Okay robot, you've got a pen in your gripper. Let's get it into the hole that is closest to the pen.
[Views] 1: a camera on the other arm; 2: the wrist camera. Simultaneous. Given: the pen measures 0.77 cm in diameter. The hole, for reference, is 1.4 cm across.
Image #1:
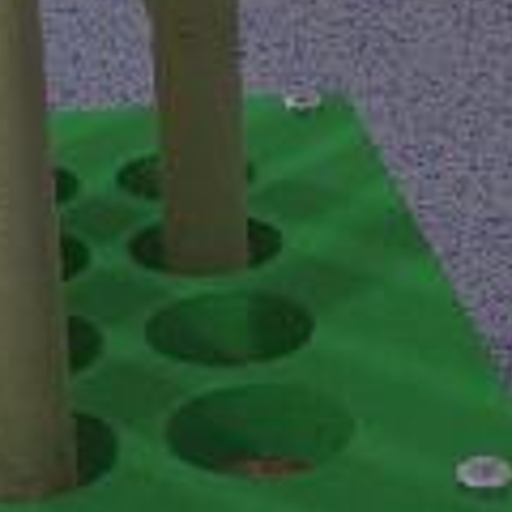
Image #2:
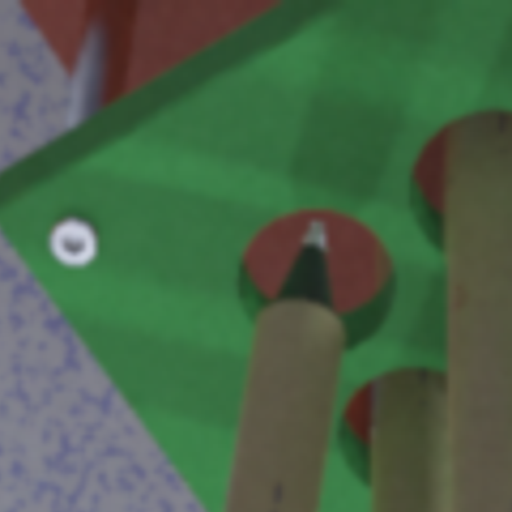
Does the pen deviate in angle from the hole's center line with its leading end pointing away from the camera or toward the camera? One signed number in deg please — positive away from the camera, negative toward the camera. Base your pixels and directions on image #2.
-19
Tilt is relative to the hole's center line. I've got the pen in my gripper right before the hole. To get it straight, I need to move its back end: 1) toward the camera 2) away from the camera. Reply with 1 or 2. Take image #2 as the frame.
1
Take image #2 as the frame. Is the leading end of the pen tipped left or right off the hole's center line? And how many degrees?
Right, 5 deg
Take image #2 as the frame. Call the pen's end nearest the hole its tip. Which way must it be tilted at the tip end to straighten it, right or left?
left
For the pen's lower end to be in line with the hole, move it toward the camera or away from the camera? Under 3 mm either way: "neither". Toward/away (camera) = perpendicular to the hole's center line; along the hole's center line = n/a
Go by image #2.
Away
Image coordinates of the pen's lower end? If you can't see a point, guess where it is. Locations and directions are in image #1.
(238, 178)
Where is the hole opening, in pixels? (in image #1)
(185, 174)
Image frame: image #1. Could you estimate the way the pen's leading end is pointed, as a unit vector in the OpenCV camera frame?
[0.27, 0.95, 0.18]
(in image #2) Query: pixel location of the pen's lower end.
(317, 225)
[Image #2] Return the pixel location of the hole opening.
(317, 284)
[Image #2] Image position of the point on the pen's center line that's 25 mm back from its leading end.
(278, 465)
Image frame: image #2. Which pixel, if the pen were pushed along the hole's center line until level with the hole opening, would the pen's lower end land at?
(317, 223)
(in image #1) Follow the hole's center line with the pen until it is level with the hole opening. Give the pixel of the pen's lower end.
(238, 181)
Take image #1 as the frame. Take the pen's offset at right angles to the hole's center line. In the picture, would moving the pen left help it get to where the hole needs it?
Yes
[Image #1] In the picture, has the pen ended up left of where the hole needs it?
No
